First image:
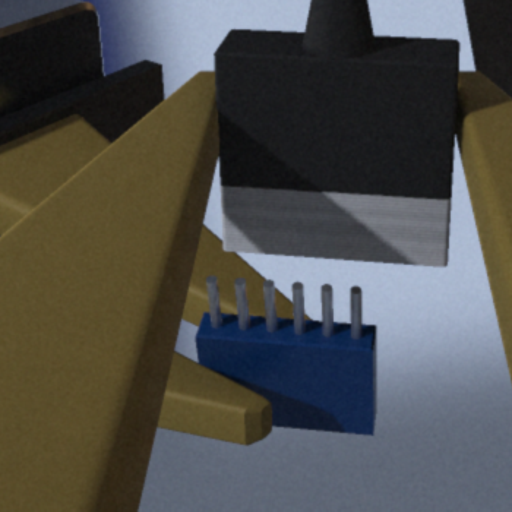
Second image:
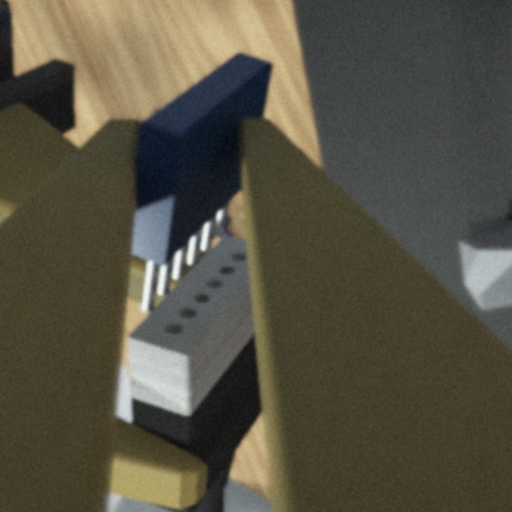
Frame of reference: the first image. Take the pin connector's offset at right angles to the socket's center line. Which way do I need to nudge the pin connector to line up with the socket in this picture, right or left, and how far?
Right, 6.5 mm
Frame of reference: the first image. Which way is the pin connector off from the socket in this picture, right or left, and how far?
Left, 6.5 mm
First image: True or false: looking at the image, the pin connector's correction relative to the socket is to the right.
True
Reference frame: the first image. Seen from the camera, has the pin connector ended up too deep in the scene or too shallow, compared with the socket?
Too deep
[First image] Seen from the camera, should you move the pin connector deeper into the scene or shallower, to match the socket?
Shallower
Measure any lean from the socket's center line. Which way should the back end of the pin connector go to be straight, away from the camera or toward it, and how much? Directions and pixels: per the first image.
Toward the camera, 8 degrees.
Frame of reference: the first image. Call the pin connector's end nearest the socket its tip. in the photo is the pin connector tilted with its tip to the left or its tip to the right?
left
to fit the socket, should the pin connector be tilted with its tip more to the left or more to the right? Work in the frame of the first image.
right
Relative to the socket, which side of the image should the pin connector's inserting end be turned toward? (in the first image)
Right
